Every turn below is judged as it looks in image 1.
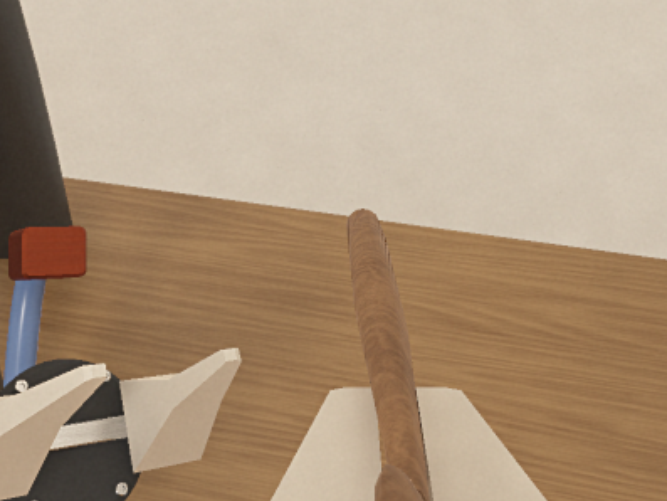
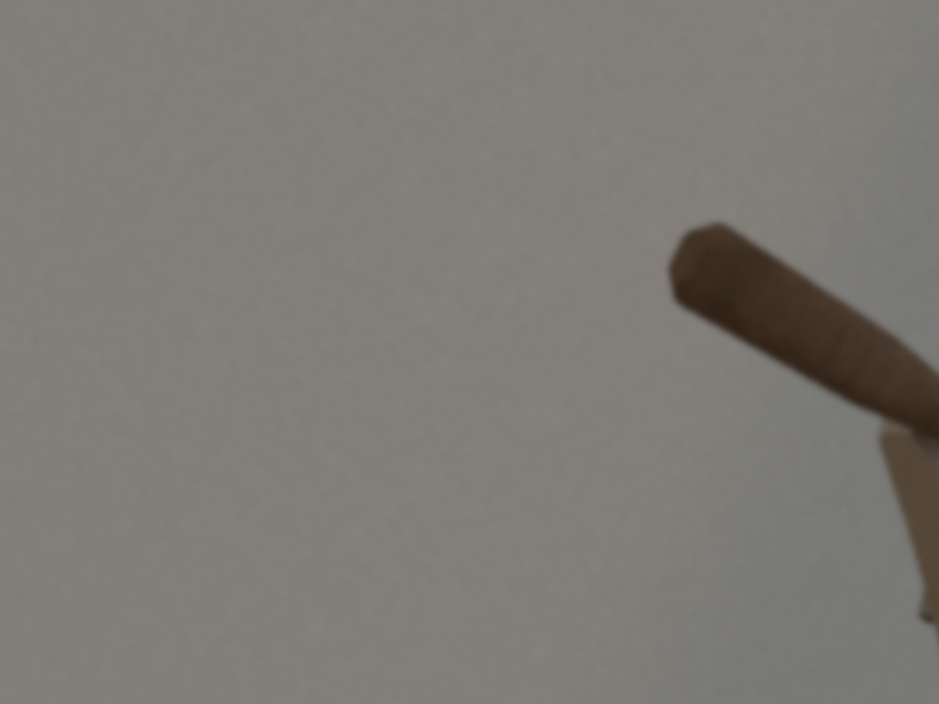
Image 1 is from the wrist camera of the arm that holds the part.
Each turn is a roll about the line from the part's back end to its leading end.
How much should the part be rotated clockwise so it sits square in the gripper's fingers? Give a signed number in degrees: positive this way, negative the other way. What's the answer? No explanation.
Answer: 21
